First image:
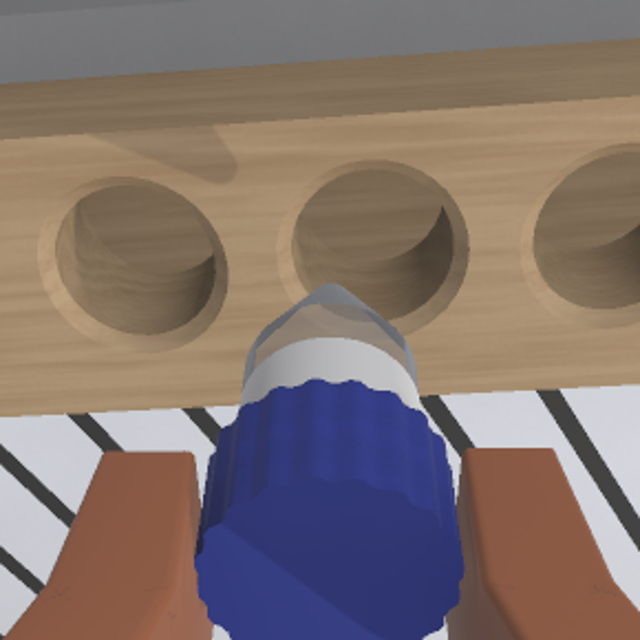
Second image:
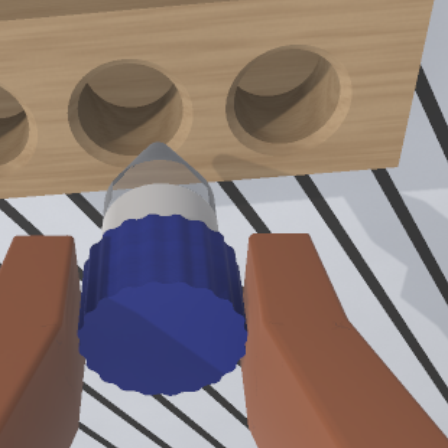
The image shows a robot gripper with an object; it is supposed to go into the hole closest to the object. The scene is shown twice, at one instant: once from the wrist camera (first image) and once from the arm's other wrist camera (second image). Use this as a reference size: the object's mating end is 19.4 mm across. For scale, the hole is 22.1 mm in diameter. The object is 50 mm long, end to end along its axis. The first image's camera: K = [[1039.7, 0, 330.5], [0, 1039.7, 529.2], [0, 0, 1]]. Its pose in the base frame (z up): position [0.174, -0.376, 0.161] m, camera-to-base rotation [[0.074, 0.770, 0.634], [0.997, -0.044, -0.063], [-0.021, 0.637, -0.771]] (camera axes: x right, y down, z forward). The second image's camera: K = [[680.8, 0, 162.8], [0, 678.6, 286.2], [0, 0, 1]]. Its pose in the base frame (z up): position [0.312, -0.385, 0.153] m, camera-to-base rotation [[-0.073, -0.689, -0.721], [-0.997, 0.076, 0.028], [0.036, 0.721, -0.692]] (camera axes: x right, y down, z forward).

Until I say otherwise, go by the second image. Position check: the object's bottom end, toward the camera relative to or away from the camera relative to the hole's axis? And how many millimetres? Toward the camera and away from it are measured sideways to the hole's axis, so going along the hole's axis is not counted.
0.0 mm
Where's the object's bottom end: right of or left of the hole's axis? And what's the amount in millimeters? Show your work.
Leading end at (158, 152), hole at (130, 117)
Gap along the axis ≈ 13.0 mm
Pushed straight in, it lands at (156, 116)
Its miss has a component of 25.6 px right
Scale that way ≈ 4.82 px/mm
Offset = 25.6 / 4.82 = 5.3 mm
=> Right, 5.3 mm
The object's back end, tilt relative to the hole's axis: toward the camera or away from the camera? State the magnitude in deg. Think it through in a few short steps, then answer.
If it were straight, the object would be seen about 35° from end-on
It's seen about 32° from end-on
Its back end leans 35 - 32 = 3° toward the camera, so its leading end points away from the camera
=> Toward, 3°
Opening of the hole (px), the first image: (372, 255)
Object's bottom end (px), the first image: (331, 300)
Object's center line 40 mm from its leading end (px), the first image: (329, 511)
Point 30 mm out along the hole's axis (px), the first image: (375, 371)
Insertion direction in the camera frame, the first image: [0.02, -0.64, 0.77]
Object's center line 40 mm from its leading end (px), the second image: (161, 296)
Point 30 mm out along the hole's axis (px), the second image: (131, 209)
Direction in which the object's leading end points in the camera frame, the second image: [-0.02, -0.69, 0.72]
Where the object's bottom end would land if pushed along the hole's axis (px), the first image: (333, 255)
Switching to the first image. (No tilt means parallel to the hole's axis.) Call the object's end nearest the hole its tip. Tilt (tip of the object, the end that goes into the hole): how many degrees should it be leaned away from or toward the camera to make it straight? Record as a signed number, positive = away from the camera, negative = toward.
3°
